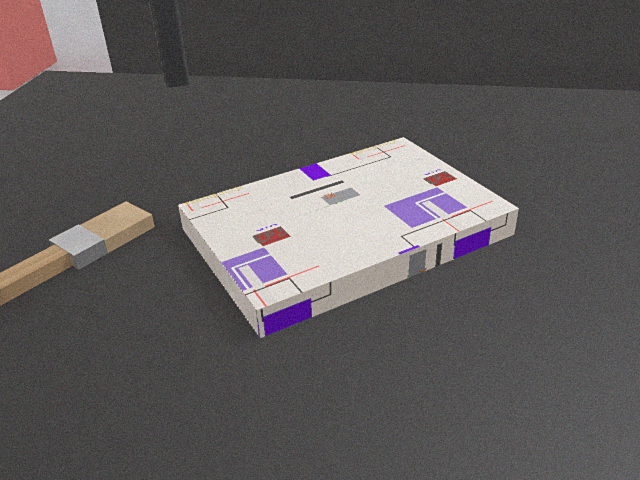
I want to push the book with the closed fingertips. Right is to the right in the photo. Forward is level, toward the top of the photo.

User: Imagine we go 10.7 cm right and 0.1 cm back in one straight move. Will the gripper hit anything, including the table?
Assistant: No.
